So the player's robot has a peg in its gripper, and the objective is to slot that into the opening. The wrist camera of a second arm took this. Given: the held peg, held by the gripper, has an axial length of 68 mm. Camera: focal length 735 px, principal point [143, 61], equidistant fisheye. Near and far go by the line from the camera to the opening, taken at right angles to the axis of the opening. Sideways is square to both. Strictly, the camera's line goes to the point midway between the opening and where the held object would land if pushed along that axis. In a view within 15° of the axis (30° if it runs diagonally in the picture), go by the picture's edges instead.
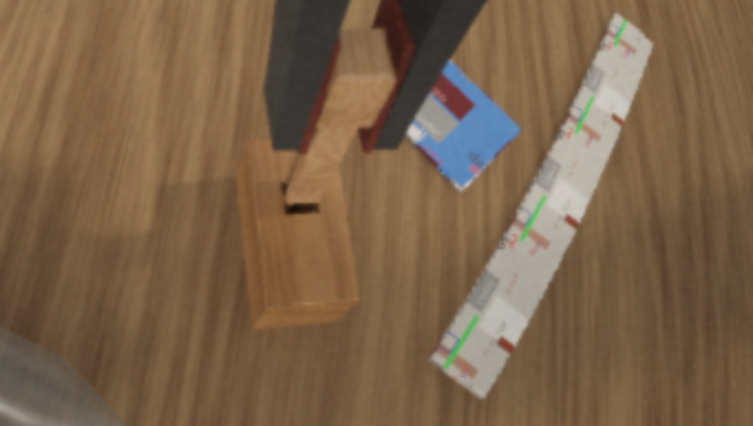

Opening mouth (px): [300, 197]
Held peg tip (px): [300, 188]
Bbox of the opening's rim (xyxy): [281, 180, 319, 214]
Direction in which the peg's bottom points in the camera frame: [0.01, 0.54, 0.84]
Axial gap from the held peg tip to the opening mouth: 3.9 mm
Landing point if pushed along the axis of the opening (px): [297, 193]
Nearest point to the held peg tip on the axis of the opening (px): [303, 191]
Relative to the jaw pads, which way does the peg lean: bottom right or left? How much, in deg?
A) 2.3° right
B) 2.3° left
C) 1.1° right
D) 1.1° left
A
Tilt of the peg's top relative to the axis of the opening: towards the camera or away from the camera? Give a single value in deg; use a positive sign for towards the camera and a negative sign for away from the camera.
1.1
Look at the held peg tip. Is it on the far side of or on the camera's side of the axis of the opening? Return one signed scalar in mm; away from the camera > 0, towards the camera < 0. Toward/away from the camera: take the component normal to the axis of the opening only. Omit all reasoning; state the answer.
0.5
